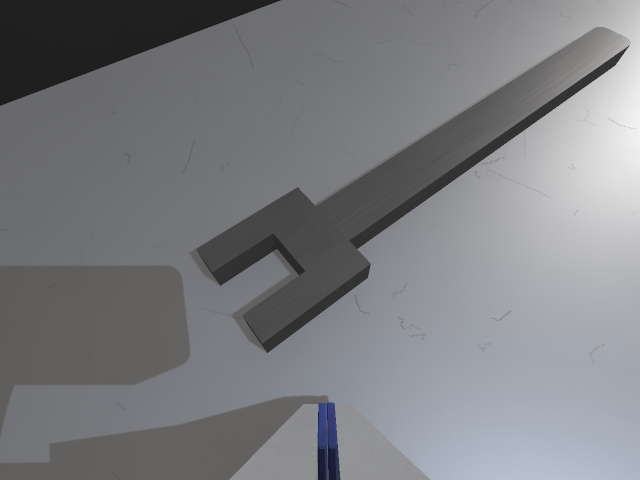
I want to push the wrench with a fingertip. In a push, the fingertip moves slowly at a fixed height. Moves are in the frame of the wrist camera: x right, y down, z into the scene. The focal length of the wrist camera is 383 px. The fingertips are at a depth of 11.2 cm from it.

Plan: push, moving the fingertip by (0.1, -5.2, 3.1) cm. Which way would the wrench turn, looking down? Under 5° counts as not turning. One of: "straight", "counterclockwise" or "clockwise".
clockwise

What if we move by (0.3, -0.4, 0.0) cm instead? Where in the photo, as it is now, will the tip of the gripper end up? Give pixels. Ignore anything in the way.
(336, 415)

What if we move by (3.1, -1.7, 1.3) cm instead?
(422, 357)
